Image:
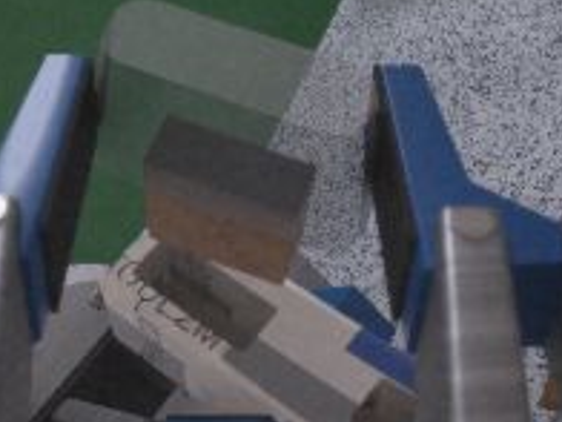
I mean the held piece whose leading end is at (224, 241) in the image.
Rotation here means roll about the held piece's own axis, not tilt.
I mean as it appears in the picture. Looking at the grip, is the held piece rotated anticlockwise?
no
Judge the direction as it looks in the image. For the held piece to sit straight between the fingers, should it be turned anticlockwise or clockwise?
anticlockwise
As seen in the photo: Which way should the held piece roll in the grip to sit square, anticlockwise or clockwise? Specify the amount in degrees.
anticlockwise, 20°
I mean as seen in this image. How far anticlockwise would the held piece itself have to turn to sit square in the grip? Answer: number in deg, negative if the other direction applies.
20
